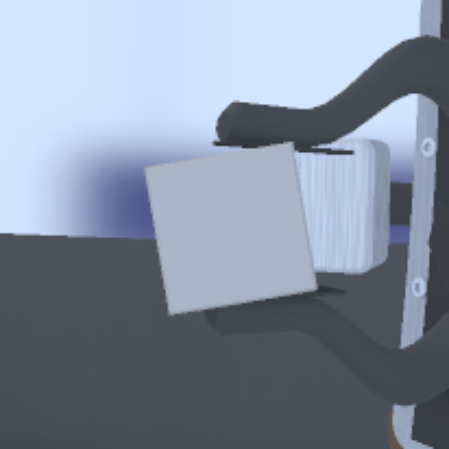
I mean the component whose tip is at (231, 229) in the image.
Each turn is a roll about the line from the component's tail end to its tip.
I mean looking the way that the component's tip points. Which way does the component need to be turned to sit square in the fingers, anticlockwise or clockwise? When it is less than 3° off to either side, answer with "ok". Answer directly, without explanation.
anticlockwise
